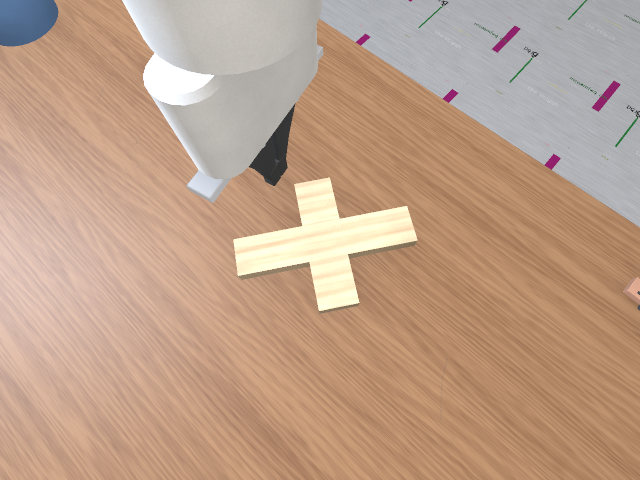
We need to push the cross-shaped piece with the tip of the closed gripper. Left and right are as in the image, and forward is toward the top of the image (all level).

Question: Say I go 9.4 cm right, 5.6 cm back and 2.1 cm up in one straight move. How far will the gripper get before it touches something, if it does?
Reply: About 1.3 cm
